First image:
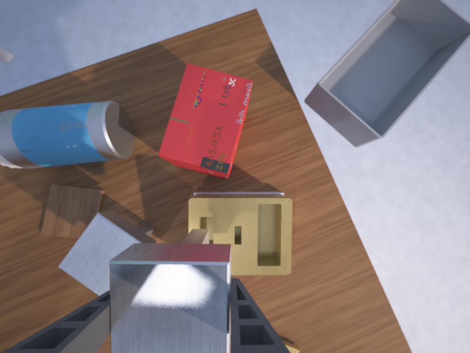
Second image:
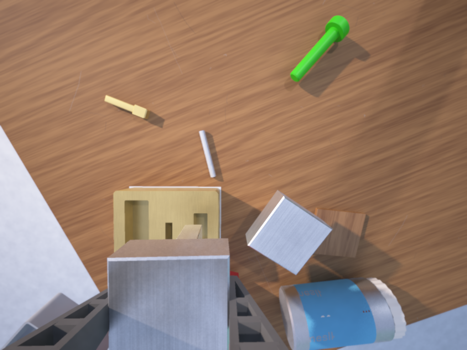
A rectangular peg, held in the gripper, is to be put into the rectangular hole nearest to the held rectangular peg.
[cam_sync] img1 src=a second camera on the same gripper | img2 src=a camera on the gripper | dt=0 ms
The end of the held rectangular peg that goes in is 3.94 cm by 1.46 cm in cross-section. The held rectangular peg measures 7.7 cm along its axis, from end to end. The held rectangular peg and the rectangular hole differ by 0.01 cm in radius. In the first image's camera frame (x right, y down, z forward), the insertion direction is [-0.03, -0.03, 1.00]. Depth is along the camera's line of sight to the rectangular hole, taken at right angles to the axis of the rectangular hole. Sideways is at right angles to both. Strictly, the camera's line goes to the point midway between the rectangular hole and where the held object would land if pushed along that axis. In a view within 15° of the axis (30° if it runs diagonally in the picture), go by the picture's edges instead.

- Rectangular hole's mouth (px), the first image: (206, 235)
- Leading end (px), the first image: (200, 251)
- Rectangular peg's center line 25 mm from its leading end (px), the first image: (193, 266)
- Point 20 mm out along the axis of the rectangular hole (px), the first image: (203, 242)
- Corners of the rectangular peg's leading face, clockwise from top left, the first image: (191, 228), (209, 228), (209, 274), (191, 274)
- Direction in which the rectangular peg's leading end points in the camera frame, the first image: [0.01, -0.03, 1.00]
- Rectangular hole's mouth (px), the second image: (200, 231)
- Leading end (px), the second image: (193, 247)
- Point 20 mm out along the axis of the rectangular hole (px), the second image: (197, 238)
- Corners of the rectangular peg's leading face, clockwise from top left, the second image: (184, 224), (202, 224), (202, 269), (185, 270)
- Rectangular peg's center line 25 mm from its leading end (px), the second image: (188, 261)
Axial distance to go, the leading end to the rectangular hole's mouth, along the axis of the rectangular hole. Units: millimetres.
Hard to tell from this far: about 23 to 46 mm. A closer look would help.
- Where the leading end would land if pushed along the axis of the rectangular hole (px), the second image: (200, 231)
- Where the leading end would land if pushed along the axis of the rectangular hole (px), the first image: (206, 235)
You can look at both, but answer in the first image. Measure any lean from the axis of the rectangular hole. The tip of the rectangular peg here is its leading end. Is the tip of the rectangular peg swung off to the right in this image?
Yes.
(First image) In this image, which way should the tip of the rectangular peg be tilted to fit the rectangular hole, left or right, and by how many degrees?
Left, 2 degrees
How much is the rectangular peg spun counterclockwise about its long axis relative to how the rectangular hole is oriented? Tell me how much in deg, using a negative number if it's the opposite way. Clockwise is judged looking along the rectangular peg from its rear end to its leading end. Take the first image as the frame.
0
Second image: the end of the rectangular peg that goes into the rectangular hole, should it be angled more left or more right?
right
